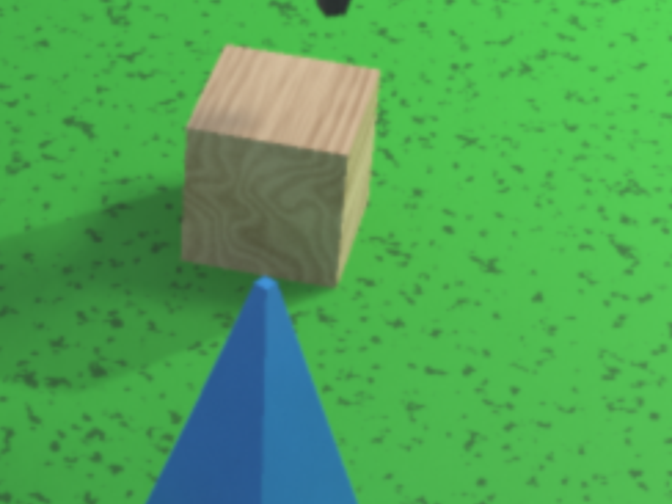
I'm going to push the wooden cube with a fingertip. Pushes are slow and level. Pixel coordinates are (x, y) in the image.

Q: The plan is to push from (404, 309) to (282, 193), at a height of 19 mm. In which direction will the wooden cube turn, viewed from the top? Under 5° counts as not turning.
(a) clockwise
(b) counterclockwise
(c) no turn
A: c
